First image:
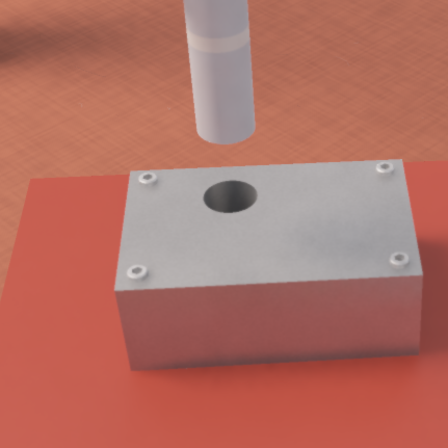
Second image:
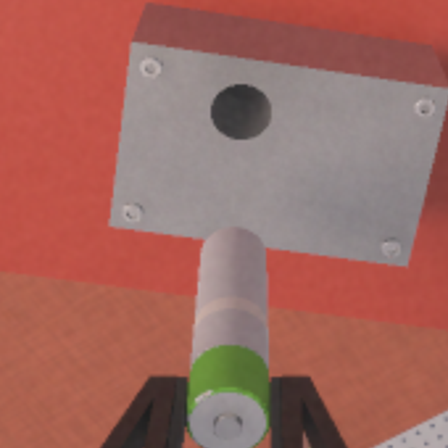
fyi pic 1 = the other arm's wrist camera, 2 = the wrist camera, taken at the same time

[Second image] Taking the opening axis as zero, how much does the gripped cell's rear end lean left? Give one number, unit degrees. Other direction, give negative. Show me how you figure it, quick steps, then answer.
Leading end at [233, 254]
50 mm back along its center line: [227, 423]
If it were straight, that would be at [223, 425]
The difference has a component of 4.1 px right
At about 5.94 px/mm, that's 4.1 / 5.94 = 0.7 mm
Its rear end leans asin(0.7 / 50) = 1° that way, so its leading end points left
So: -1
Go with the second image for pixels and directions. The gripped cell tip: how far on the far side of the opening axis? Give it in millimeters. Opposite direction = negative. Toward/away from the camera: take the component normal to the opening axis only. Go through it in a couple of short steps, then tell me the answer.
The second image: leading end at [233, 254], opening at [241, 112]
The first image: leading end at [226, 129], opening at [230, 196]
Let g be the gap along the axis, d the offset away from the second image's camera, and s the offset to the right in the second image
s ≈ 0.2 mm
In the second image it looks 30.9 mm out along the axis: 0.43 g + 0.9 d = 30.9
In the first image it looks 16.5 mm out along the axis: 0.8 g - 0.6 d + 0.02 s = 16.5
Solving: g = 34.1 mm, d = 18.0 mm
So: 18.0
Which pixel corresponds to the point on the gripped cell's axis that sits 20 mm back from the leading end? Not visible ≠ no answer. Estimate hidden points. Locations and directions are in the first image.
[220, 56]
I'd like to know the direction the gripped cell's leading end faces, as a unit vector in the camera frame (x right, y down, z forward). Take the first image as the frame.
[-0.02, 0.75, 0.66]
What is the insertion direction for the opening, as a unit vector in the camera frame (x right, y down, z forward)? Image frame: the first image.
[-0.01, 0.74, 0.67]
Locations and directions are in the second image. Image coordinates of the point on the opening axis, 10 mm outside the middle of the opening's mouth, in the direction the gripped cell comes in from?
[240, 130]
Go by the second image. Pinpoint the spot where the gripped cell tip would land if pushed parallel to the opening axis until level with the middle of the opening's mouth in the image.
[238, 176]
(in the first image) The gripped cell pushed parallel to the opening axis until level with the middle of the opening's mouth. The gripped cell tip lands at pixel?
[236, 236]
